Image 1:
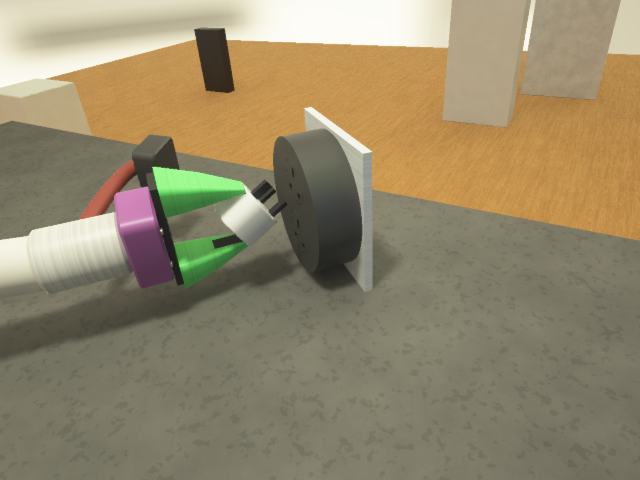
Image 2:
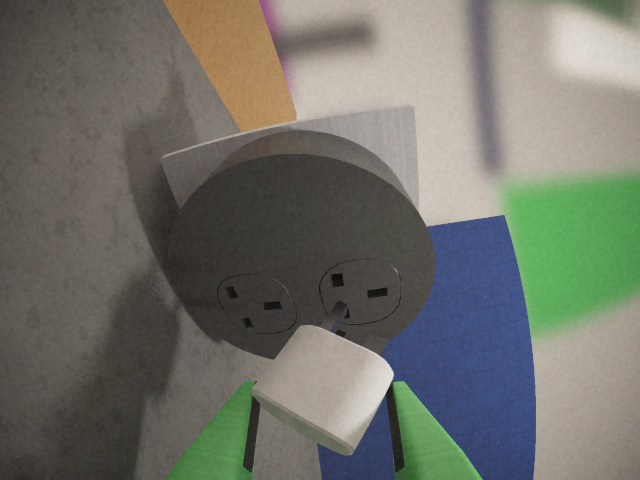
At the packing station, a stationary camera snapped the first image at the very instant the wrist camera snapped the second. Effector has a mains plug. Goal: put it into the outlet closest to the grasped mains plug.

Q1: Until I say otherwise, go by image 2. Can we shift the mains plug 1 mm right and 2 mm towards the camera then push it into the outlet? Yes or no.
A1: No. Swing the mains plug's rear end 31° right and 3° towards the camera, pivoting on its leading end. Turn it 10° counterclockwise, as seen from its rear end. Then make that move, and push it straight in.
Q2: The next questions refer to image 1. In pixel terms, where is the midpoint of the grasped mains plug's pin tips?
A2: (273, 188)
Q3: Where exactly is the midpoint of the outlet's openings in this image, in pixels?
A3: (293, 181)
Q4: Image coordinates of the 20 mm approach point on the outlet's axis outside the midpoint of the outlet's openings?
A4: (271, 186)
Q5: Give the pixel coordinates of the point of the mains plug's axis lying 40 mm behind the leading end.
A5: (237, 220)
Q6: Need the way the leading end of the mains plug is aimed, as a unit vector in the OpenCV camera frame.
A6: [0.74, -0.67, 0.00]
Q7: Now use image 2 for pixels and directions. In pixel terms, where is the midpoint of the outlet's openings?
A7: (361, 295)
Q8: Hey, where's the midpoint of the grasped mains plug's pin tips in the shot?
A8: (362, 330)
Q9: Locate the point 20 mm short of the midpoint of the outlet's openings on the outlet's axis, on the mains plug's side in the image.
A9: (365, 329)
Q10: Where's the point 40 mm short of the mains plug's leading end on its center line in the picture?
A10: (312, 412)
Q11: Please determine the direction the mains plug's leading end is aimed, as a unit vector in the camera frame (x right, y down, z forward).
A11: [0.51, -0.58, 0.63]
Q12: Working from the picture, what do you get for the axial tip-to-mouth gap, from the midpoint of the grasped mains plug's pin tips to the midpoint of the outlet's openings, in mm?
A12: 19 mm
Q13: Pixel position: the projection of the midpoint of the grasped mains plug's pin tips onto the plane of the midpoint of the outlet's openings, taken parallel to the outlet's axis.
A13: (359, 298)
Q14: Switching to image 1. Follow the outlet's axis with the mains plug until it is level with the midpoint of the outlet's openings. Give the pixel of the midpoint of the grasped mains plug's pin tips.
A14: (294, 183)
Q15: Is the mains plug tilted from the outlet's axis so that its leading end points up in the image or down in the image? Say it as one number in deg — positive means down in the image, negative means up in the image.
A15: -29
